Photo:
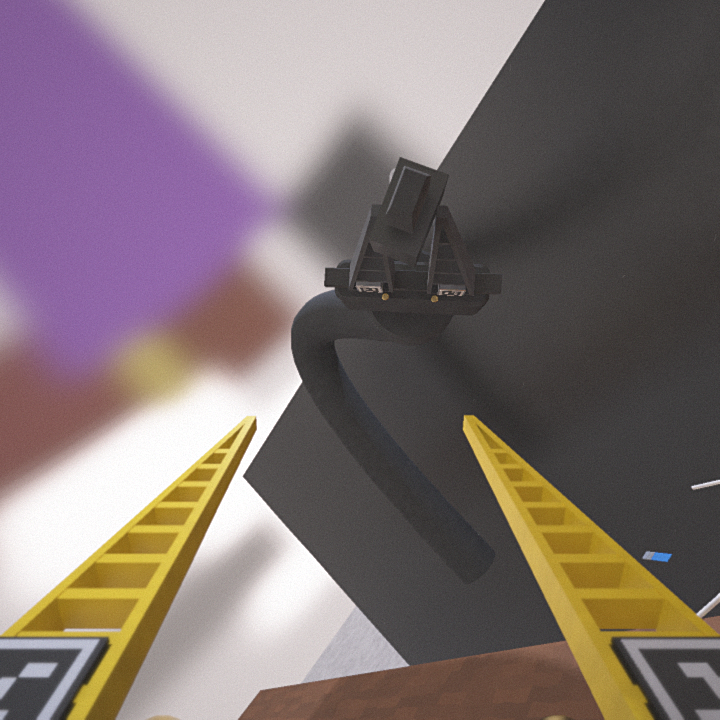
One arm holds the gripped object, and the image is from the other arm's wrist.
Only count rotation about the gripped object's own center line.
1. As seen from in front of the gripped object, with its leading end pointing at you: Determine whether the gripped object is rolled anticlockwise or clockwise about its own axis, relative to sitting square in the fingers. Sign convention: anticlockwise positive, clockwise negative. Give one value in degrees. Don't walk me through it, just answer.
-18
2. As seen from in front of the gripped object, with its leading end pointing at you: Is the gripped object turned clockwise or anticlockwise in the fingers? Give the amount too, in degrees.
Clockwise, 18 degrees
